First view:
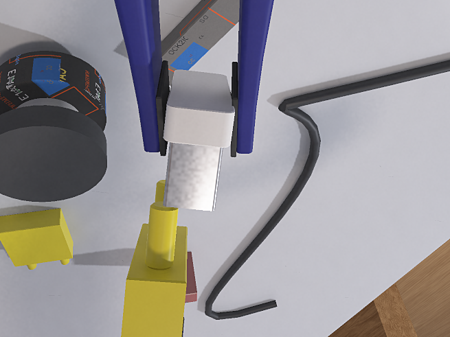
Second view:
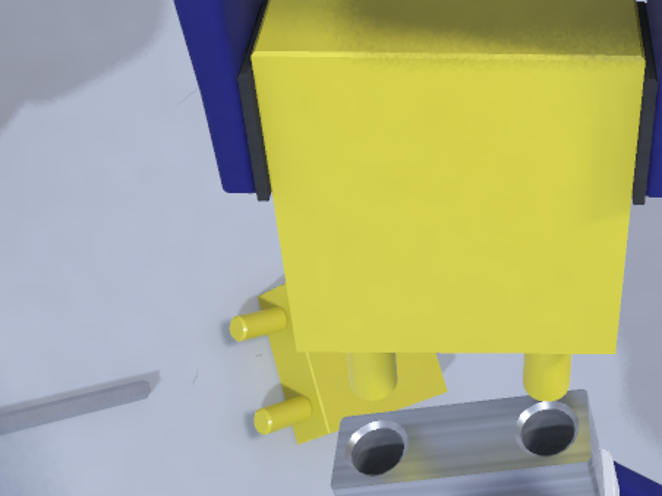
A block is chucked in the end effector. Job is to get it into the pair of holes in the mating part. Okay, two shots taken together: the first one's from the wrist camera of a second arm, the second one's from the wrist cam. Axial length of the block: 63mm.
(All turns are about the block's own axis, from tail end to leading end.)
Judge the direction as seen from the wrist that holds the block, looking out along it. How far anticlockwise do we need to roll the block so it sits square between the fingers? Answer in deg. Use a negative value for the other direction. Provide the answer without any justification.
0.0

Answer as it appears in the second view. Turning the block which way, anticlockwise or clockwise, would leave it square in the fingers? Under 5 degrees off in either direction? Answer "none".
none
